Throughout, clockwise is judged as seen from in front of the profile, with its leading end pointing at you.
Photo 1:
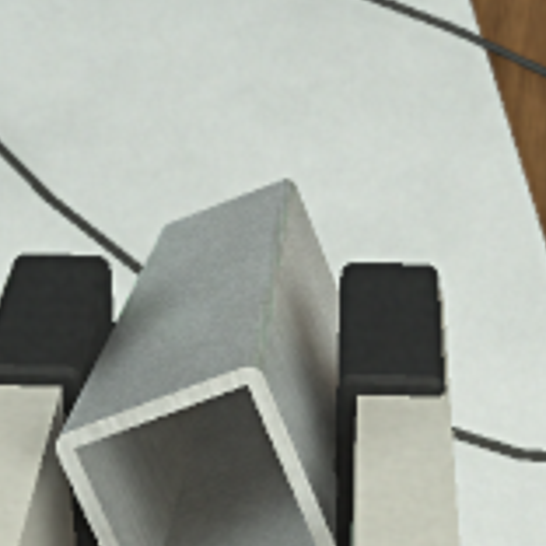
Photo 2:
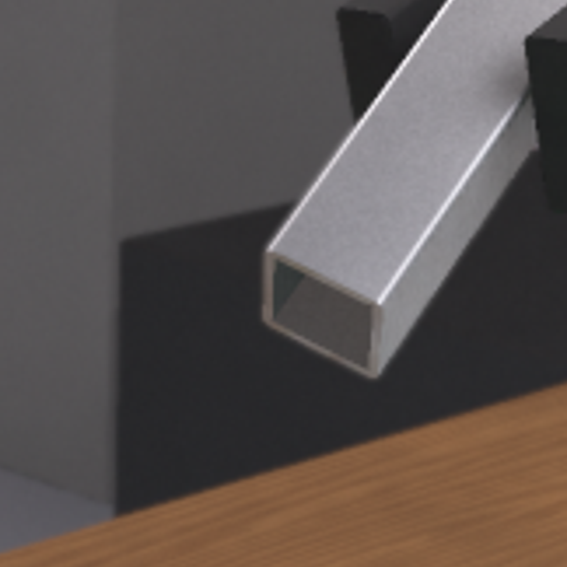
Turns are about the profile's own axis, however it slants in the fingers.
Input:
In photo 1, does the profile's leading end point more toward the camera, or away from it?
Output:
away

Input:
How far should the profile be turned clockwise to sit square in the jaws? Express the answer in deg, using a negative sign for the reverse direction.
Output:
-23
